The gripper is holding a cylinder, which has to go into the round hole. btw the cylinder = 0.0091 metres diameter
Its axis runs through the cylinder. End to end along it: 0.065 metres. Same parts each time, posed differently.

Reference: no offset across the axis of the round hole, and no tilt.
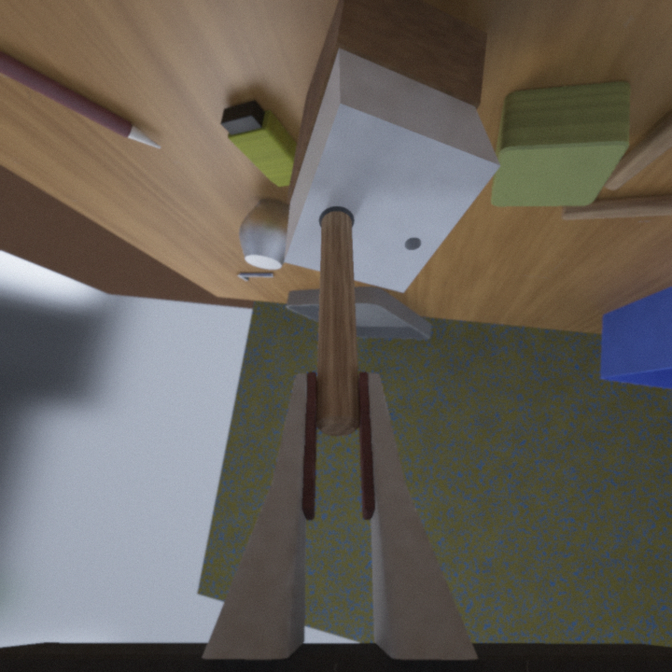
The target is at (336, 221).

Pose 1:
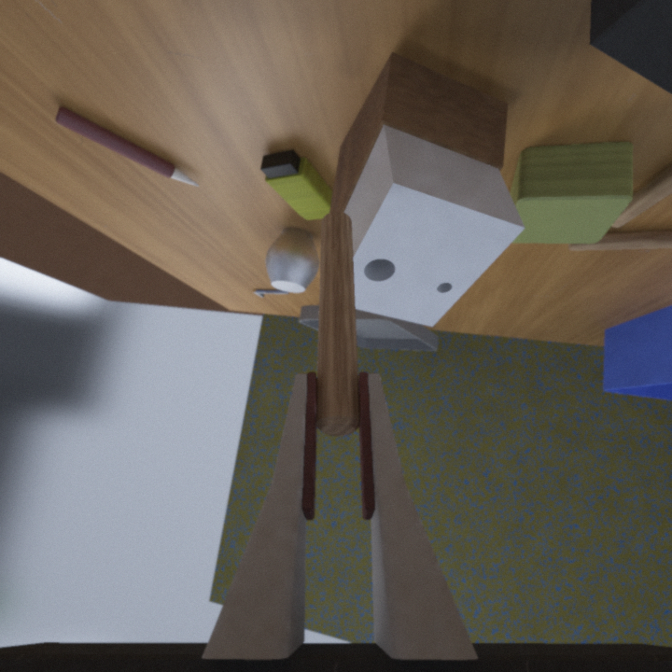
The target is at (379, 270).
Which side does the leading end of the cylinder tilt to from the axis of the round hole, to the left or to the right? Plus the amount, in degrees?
0 deg

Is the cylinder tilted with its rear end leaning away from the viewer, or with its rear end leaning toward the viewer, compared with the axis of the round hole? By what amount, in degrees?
Away, 1 deg

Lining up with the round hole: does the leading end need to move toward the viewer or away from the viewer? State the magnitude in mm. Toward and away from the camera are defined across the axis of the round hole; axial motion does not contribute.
Away, 22.0 mm

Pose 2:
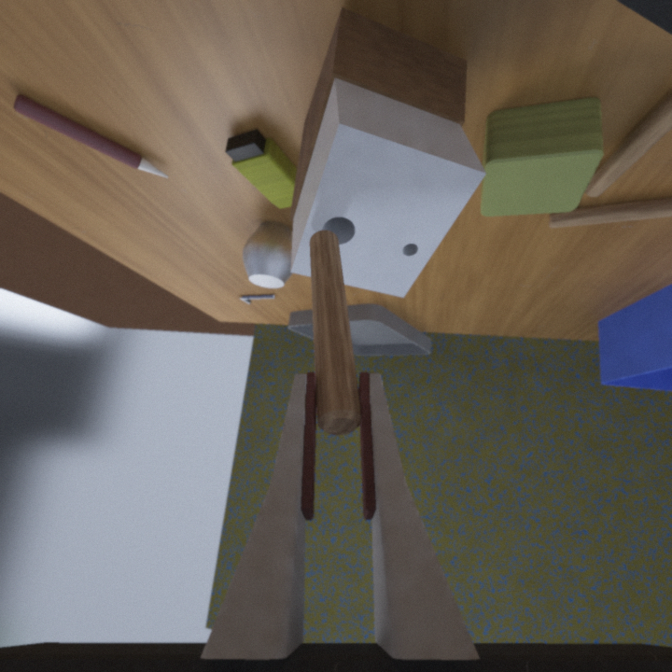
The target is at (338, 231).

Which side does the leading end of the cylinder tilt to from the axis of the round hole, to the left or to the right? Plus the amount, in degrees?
Left, 2 deg

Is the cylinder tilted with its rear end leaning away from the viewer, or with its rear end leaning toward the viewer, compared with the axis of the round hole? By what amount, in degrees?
Toward, 4 deg

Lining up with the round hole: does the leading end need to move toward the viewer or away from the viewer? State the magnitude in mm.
Away, 0.9 mm

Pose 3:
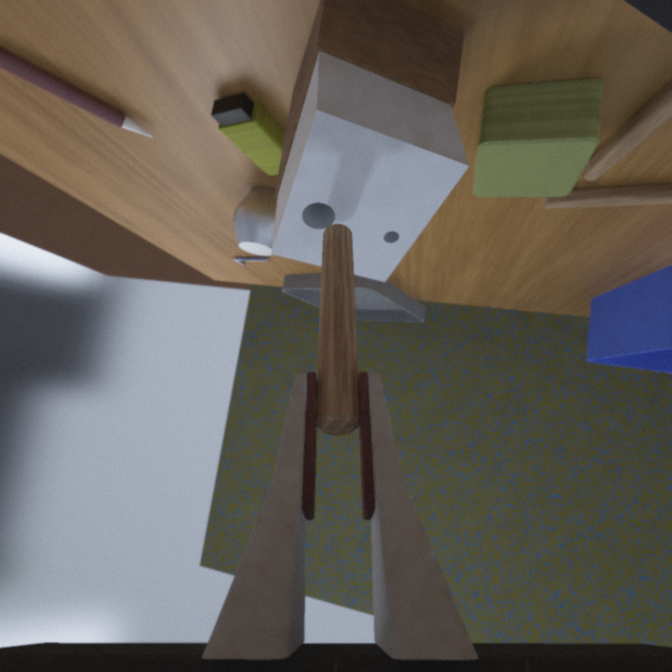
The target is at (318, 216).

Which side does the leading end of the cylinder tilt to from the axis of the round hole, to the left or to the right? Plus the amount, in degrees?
Right, 1 deg

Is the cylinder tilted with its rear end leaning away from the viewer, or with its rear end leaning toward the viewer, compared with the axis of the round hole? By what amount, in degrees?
Toward, 8 deg

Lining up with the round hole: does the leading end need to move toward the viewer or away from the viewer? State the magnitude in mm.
Toward, 0.1 mm

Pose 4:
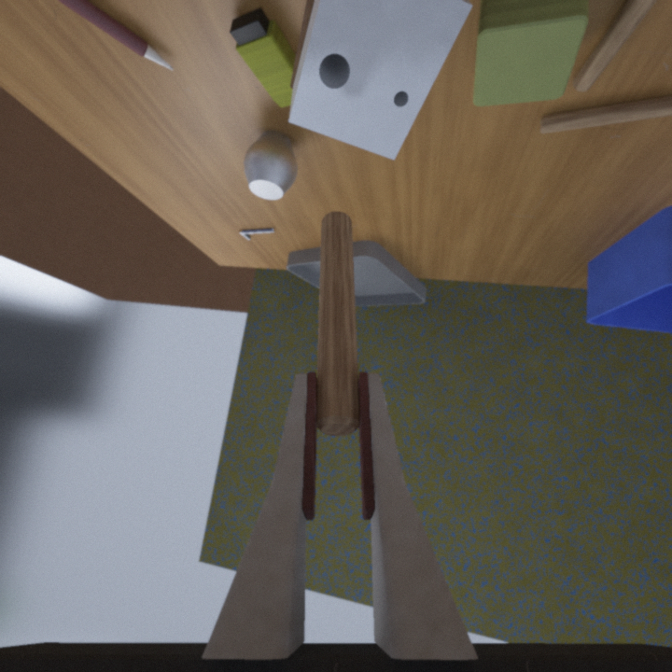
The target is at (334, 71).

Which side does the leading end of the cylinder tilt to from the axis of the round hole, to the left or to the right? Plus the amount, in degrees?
0 deg

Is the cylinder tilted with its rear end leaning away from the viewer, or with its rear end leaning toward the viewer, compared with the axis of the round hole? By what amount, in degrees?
Away, 1 deg

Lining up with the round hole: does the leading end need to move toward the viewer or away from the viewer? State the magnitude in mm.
Toward, 19.0 mm

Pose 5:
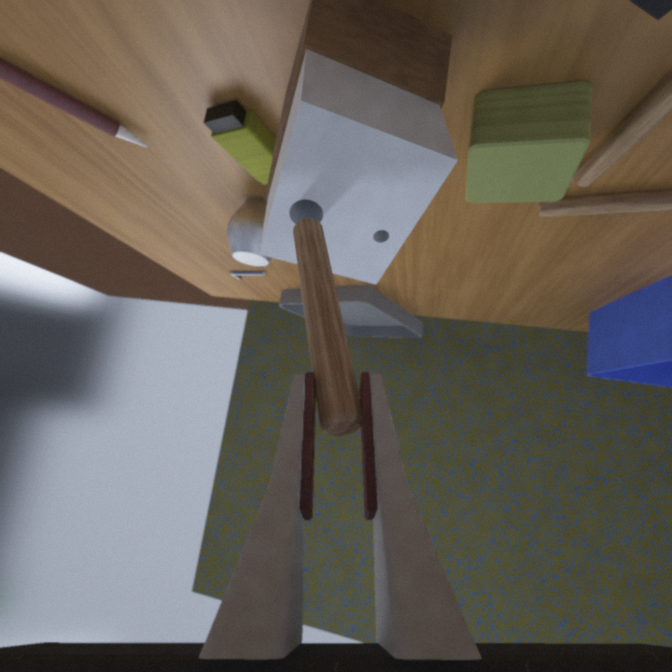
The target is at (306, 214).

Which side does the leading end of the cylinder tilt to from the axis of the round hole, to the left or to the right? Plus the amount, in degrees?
Left, 8 deg

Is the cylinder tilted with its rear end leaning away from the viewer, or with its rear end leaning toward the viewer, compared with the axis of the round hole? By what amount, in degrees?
Toward, 3 deg

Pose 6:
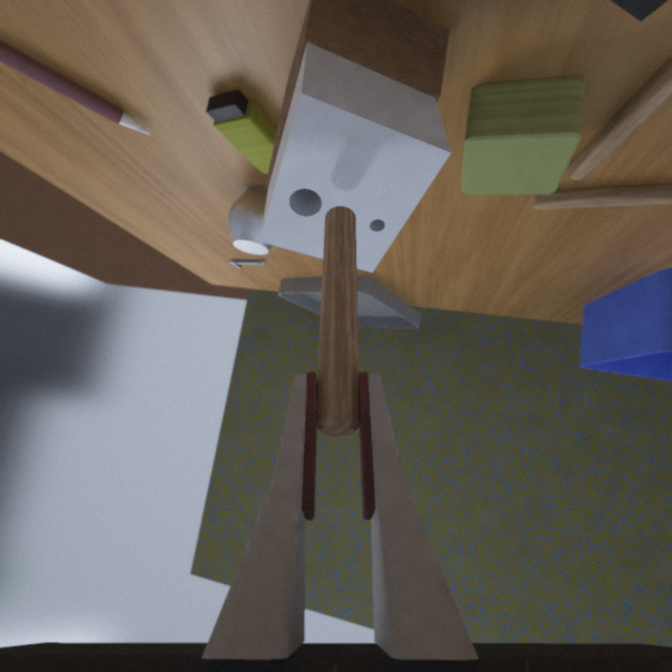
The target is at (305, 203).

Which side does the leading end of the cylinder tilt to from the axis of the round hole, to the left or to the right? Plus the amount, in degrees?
0 deg

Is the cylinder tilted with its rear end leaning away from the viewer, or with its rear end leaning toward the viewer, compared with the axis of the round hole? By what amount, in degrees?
Away, 1 deg

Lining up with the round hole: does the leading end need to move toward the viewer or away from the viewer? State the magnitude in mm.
Away, 6.0 mm

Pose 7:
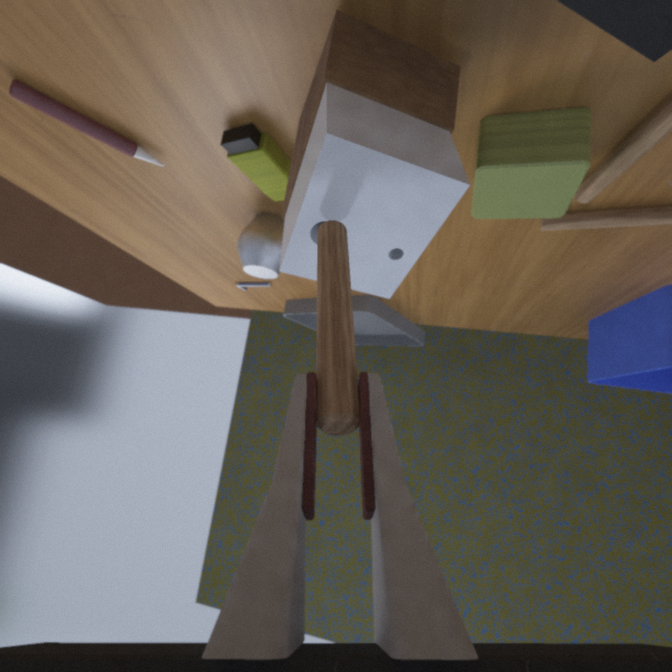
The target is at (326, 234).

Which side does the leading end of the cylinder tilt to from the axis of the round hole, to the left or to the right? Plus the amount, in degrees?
Left, 1 deg

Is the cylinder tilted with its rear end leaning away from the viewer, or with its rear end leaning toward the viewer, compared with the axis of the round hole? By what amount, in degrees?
Toward, 2 deg

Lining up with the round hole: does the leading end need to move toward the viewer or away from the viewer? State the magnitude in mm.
Away, 7.2 mm
